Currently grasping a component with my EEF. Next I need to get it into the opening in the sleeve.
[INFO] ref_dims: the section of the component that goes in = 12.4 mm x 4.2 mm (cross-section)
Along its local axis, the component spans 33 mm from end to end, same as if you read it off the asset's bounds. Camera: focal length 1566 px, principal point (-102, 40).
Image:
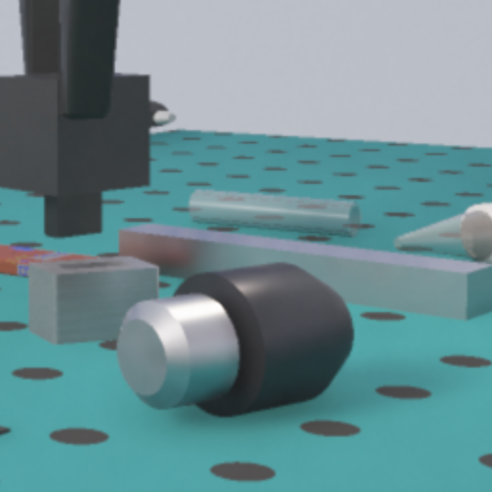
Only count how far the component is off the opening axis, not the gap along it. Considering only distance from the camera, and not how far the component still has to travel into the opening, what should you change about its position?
Move it closer to the camera
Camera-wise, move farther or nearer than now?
Nearer
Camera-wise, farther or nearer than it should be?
Farther
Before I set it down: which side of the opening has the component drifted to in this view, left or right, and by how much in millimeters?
Left, 3.7 millimeters
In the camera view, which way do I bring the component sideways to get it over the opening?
To the right
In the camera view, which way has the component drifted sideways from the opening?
To the left
